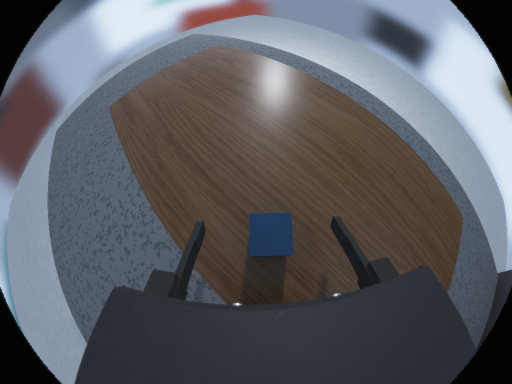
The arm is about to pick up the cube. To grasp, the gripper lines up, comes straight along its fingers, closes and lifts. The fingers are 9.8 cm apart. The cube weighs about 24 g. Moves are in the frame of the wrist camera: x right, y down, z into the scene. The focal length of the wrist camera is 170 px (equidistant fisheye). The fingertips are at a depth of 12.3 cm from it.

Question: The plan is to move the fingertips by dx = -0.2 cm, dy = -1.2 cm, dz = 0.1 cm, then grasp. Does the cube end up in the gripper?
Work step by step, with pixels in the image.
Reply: Open fingertips: [201, 209] and [328, 206]
Their height above the table: 2.7 cm
Way in: clear.
The fingers overlap it by 1.1 cm from their tips.
Width at the pads: 2.9 cm
Once gripped, the pads press on it head-on.
Weight: about 24 g
Center of mass: [269, 237]
The pads can hold that.
Answer: Yes
